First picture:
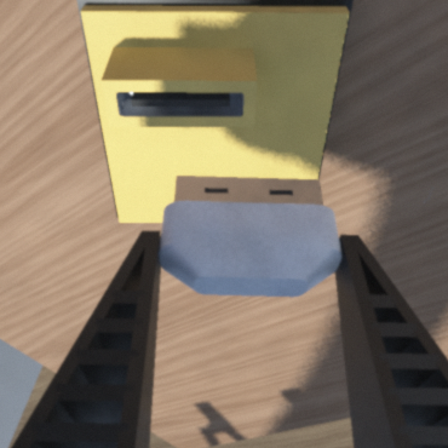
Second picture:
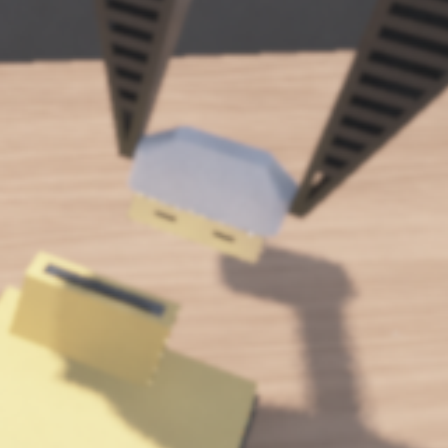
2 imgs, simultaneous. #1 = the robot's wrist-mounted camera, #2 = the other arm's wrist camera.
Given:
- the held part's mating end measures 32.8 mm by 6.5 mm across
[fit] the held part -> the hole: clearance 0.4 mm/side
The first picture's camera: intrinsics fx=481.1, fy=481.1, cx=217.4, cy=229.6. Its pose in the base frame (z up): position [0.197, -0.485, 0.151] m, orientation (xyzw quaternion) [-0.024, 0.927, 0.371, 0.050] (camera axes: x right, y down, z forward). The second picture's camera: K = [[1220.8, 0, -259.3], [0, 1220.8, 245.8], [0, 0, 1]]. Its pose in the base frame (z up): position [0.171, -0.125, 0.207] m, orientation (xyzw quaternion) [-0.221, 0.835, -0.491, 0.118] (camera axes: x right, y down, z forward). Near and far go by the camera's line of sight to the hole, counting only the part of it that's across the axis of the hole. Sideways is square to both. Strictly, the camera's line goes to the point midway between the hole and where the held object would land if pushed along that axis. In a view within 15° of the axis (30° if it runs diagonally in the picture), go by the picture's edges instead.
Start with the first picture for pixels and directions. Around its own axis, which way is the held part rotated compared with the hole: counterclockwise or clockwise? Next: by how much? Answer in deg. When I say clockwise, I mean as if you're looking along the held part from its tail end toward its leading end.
clockwise, 1 deg
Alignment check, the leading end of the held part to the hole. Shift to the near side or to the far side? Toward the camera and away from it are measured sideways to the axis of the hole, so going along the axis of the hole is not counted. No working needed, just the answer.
near side
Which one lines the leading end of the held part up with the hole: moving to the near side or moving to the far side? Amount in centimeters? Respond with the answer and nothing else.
near side, 0.5 cm
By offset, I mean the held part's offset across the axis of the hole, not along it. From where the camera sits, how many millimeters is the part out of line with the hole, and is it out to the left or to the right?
17 mm, to the right
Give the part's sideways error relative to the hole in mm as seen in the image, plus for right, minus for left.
+17 mm
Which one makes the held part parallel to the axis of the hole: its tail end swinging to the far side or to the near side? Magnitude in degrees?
near side, 9 deg
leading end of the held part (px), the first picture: (247, 186)
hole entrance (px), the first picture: (180, 104)
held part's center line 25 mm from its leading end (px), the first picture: (250, 278)
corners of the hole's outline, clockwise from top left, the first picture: (115, 91), (244, 92), (243, 117), (119, 116)
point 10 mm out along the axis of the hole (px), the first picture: (178, 124)
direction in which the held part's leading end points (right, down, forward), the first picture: [0.01, -0.80, 0.61]
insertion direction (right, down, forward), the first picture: [0.00, -0.69, 0.72]
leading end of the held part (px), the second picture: (192, 233)
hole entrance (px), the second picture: (103, 289)
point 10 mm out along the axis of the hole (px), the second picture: (114, 258)
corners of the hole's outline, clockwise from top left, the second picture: (48, 261), (167, 305), (161, 318), (40, 272)
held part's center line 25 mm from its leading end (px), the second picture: (221, 152)
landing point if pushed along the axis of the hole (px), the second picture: (159, 321)
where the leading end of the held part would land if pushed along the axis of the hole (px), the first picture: (242, 123)
